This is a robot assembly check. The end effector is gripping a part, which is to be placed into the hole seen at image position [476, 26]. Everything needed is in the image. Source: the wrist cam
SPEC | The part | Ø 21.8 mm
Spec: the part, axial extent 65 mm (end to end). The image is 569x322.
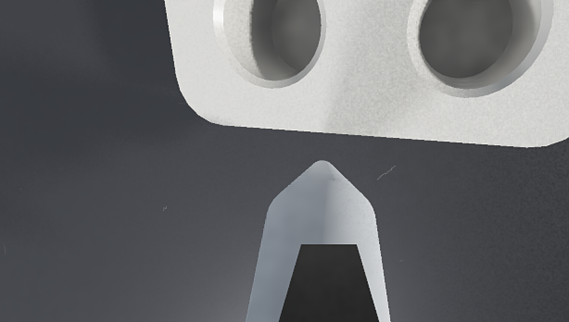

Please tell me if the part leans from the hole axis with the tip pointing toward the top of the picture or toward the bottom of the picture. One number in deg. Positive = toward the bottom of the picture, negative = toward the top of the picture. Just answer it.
-16

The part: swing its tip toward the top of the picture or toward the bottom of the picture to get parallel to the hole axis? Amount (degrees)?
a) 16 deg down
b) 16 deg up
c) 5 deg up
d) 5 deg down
a

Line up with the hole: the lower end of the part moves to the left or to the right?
right

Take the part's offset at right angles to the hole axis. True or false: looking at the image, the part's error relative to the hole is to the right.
False

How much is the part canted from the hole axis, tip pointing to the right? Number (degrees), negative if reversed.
-14

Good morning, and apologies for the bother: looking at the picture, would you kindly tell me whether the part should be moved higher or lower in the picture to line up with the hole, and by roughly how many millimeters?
Higher, by 30.3 mm

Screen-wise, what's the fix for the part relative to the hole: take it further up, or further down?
Take it further up on the screen.
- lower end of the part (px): (322, 170)
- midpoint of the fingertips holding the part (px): (328, 309)
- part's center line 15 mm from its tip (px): (321, 209)
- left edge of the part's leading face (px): (311, 170)
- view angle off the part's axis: 33 deg
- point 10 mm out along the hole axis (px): (482, 24)
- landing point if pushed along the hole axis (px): (323, 168)
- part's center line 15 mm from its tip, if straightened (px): (303, 192)
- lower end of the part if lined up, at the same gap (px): (476, 26)
